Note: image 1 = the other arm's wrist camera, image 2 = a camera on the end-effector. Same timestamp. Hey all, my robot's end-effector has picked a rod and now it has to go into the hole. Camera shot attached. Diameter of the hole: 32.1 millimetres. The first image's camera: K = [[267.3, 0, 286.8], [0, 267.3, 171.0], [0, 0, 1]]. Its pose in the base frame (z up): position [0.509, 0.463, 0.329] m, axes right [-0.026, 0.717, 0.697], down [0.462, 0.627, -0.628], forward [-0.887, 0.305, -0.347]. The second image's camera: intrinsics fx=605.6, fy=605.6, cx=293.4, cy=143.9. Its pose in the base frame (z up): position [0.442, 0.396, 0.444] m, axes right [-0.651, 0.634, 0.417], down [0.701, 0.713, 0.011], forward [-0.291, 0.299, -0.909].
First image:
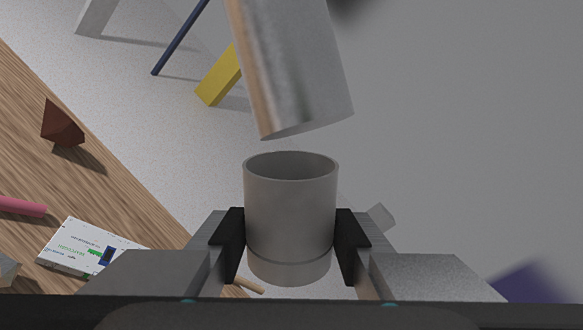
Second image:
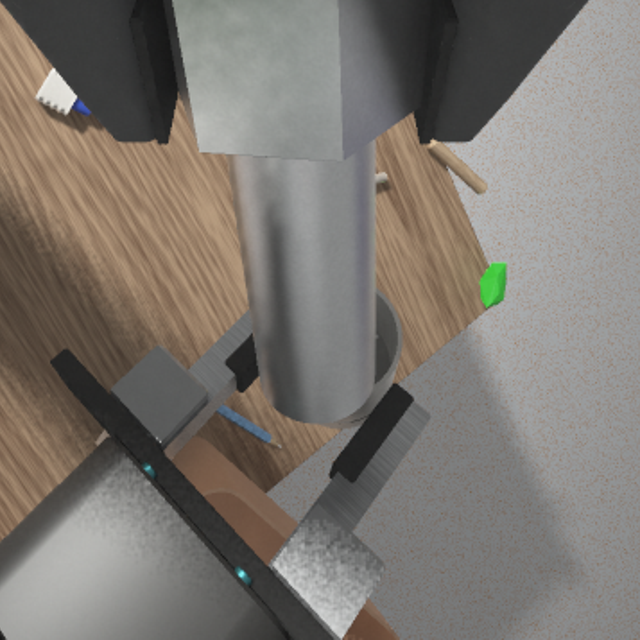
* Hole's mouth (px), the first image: (290, 163)
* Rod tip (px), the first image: (306, 127)
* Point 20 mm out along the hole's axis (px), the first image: (291, 106)
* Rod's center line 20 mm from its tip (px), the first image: (288, 59)
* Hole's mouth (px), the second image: (339, 334)
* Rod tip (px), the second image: (317, 371)
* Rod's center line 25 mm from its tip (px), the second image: (311, 297)
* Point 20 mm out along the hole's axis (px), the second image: (339, 308)
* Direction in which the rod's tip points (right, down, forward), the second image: [0.07, 0.85, 0.52]
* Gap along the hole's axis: 15.8 mm
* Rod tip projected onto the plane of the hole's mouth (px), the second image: (318, 387)
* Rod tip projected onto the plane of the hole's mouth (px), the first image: (305, 178)

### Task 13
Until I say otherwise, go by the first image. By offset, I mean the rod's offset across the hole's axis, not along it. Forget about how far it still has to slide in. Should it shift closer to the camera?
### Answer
No

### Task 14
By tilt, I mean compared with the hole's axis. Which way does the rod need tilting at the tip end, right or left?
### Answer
Left

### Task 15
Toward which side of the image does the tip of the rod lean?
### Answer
Right

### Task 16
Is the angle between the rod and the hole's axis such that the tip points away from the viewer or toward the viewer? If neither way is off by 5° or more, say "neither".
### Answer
Toward

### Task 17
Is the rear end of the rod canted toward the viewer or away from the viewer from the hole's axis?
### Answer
Away

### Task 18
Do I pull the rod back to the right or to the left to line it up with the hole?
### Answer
left

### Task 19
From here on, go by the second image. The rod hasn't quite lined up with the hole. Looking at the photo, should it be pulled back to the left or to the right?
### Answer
It should be pulled back to the right.
